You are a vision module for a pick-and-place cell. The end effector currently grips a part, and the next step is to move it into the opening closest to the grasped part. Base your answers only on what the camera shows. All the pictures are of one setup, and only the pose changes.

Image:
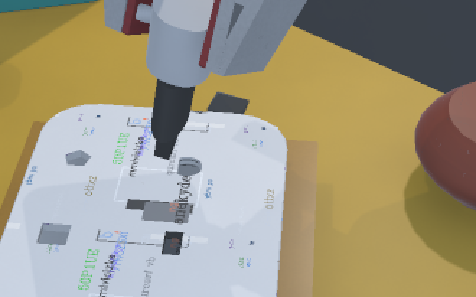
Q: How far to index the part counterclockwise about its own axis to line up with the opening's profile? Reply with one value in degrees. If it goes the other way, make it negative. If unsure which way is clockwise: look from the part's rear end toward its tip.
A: 8.8
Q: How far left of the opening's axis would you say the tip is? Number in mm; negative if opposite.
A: 1.0
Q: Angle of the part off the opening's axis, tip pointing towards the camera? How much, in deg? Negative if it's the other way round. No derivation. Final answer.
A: -16.1
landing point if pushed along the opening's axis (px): (168, 226)
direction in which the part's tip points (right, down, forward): [-0.17, 0.49, 0.85]

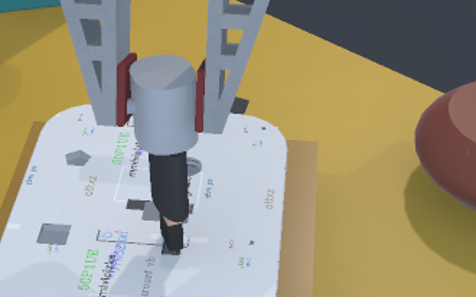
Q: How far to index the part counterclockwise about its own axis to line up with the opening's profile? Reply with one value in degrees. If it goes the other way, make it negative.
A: -24.4
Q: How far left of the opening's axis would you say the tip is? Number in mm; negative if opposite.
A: 0.1
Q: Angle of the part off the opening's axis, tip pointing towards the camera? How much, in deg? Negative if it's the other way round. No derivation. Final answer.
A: 3.9
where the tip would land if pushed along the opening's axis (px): (172, 242)
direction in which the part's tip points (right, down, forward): [-0.01, 0.76, 0.65]

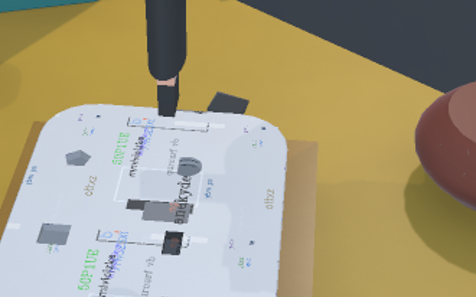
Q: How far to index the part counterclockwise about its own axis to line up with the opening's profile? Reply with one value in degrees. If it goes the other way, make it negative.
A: 0.0
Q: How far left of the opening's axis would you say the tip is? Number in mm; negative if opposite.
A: 0.0
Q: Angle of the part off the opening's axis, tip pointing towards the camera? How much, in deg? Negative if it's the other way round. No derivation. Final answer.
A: 0.0
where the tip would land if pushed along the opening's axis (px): (172, 243)
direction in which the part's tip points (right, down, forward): [-0.04, 0.71, 0.70]

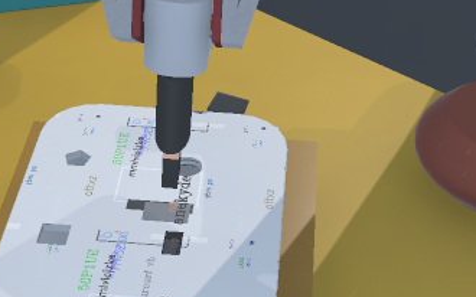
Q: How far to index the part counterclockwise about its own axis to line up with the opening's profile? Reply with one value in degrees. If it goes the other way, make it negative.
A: -1.9
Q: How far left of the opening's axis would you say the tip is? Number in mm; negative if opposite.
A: 0.0
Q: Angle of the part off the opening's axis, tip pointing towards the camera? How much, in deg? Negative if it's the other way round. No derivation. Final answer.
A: 4.7
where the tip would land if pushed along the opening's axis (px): (172, 242)
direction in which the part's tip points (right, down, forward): [-0.09, 0.77, 0.63]

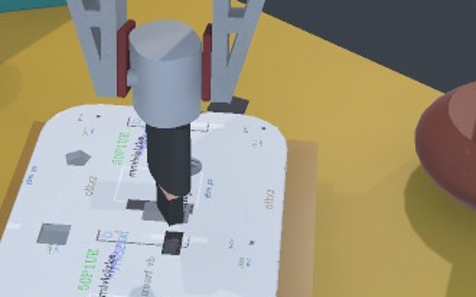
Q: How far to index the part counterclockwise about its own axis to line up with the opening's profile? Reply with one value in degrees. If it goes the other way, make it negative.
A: -30.3
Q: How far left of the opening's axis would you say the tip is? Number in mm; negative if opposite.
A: 0.4
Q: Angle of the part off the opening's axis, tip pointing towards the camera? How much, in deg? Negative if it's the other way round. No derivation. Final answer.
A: 0.0
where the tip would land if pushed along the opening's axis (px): (171, 253)
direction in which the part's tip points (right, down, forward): [-0.04, 0.71, 0.70]

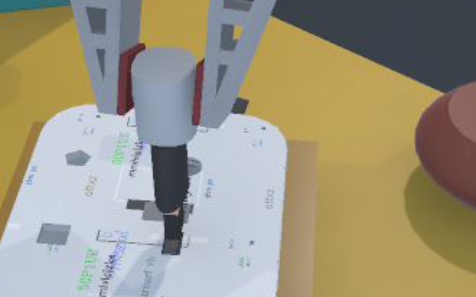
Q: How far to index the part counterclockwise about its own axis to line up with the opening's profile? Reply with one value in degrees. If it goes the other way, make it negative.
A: 1.7
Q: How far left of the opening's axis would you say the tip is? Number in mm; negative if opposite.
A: -0.7
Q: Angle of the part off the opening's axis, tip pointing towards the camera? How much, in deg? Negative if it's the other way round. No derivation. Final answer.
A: 2.4
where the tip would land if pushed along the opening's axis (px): (174, 232)
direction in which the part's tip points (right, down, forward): [0.00, 0.74, 0.67]

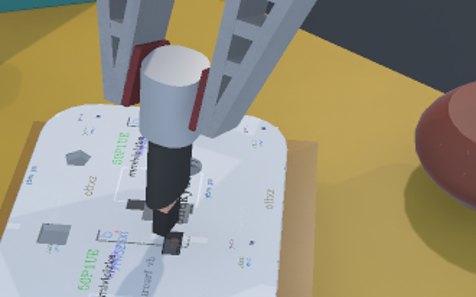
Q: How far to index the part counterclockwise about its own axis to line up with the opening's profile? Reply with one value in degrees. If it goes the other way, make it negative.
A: 19.7
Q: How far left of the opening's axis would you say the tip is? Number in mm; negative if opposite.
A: 1.8
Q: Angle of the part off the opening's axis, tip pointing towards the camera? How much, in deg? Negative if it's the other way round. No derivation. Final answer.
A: -0.7
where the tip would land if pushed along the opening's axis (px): (165, 233)
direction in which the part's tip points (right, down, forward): [-0.11, 0.70, 0.70]

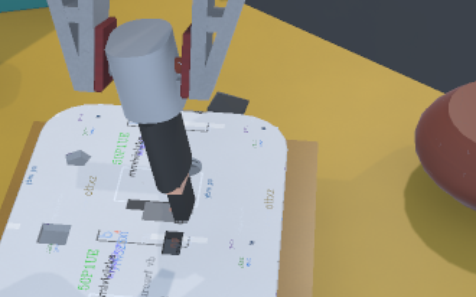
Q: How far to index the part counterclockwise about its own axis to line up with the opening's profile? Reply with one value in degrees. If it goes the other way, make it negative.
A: 5.9
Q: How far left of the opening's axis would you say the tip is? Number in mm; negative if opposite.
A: -3.7
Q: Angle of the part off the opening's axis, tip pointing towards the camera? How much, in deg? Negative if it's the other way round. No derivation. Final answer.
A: 1.9
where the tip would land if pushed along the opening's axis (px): (185, 244)
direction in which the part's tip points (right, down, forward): [0.16, 0.72, 0.68]
